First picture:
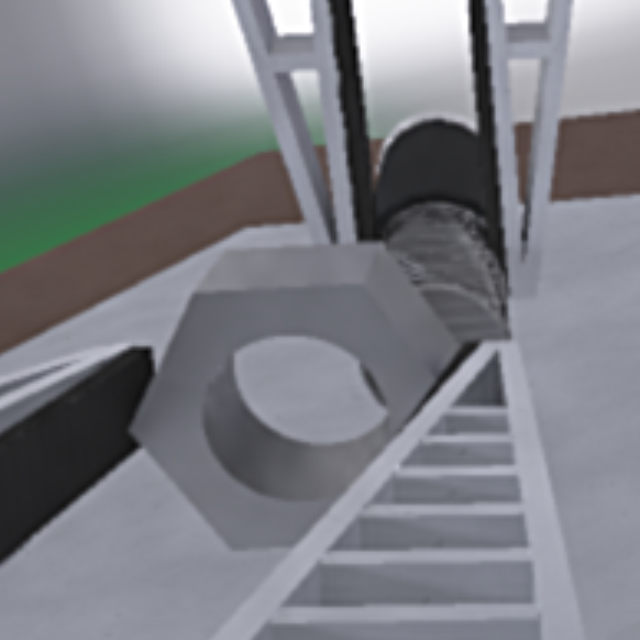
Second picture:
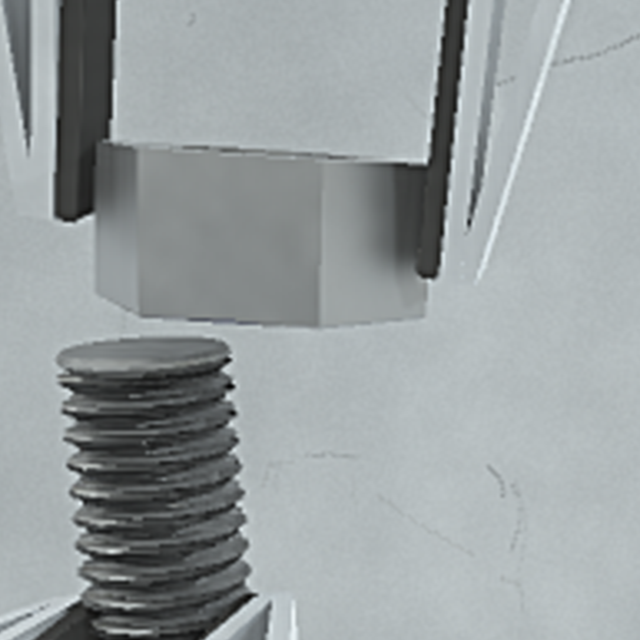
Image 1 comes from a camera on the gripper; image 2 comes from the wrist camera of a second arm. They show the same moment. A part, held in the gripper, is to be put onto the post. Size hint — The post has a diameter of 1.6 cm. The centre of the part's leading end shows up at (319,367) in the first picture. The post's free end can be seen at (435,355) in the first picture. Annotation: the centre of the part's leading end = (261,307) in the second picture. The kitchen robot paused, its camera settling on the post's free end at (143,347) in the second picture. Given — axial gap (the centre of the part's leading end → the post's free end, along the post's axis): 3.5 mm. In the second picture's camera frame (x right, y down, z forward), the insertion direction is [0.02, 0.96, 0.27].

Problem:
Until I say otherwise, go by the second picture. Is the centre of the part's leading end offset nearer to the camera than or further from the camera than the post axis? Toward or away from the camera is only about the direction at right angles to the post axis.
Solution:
nearer
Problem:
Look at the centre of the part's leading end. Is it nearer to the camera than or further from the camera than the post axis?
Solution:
nearer
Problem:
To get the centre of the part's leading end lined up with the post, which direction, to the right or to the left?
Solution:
left
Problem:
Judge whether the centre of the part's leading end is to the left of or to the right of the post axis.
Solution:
right
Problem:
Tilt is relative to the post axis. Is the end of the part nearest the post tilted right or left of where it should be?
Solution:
left
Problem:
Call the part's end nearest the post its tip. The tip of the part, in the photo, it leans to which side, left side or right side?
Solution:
left
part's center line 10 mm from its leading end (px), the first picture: (302,405)
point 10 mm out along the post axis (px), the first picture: (434,388)
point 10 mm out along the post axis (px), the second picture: (132,236)
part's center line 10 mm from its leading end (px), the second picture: (262,194)
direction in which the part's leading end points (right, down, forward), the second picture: [-0.07, 0.97, 0.25]
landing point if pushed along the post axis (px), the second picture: (264,346)
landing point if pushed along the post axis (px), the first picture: (322,356)
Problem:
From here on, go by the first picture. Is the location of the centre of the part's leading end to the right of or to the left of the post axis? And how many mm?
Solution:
left, 11.1 mm
